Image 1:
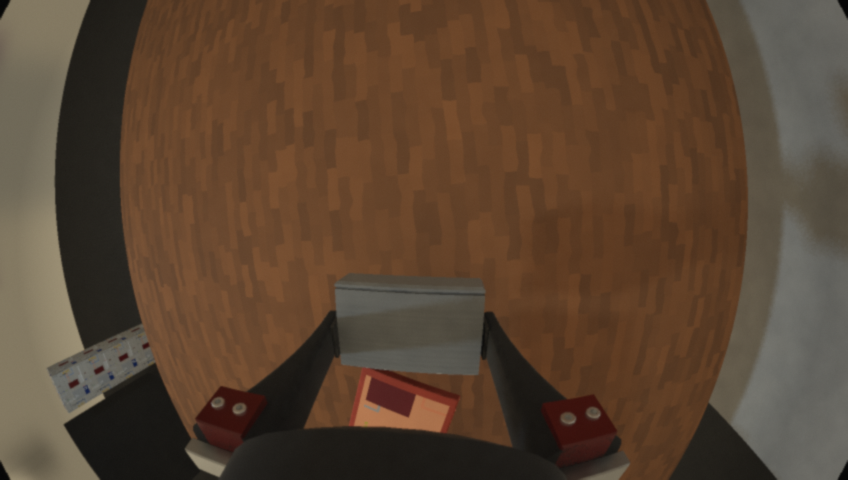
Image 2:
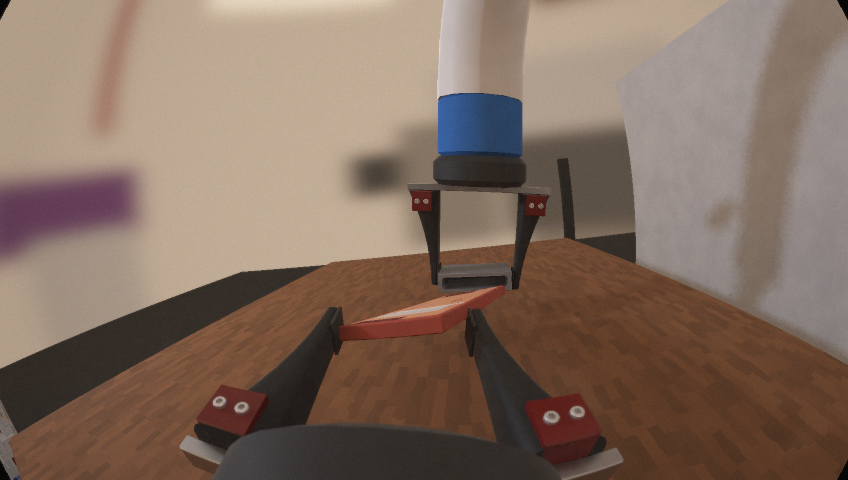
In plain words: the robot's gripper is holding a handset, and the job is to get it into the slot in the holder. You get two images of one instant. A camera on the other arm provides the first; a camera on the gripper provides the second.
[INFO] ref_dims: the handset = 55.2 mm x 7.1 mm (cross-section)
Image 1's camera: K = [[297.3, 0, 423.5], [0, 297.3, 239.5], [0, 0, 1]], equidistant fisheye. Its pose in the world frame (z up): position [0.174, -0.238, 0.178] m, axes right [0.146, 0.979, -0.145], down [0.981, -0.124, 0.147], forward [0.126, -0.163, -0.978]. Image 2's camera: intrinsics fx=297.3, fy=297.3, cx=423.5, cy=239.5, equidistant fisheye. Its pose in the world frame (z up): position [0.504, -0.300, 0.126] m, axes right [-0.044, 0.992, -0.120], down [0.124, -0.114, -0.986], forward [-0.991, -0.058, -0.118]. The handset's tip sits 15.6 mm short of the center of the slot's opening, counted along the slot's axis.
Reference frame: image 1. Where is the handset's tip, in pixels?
(410, 380)

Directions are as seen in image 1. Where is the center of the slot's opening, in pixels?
(410, 363)

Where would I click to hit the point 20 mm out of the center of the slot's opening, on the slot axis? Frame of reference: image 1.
(410, 394)

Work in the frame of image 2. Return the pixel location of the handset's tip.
(473, 295)

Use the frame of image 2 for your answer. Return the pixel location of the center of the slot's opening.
(474, 282)

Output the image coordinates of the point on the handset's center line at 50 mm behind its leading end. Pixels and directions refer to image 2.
(453, 303)

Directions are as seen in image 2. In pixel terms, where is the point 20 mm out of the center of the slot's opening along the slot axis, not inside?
(473, 288)

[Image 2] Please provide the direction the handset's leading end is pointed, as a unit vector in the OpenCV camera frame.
[0.43, 0.05, 0.90]

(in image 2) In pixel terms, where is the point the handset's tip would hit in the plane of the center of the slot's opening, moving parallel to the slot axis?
(474, 289)

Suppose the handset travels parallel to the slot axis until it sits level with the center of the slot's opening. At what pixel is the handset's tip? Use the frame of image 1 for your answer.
(410, 356)

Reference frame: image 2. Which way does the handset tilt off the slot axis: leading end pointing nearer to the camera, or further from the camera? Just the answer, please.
further

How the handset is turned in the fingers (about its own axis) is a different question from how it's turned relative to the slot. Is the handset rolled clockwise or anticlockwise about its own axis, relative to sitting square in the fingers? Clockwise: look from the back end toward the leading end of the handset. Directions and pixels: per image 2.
anticlockwise

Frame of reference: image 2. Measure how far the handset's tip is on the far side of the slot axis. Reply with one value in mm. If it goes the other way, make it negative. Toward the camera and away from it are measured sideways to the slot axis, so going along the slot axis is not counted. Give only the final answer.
6.7

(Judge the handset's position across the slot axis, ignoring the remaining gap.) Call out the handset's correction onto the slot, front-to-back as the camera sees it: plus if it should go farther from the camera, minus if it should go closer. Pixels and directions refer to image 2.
-6.7 mm

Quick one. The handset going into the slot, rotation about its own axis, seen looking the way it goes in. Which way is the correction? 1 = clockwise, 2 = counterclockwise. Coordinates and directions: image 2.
1

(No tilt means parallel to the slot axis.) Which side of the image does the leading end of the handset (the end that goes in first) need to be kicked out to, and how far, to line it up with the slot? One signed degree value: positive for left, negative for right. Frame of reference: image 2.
15°

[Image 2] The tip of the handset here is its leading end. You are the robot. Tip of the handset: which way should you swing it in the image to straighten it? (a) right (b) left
b
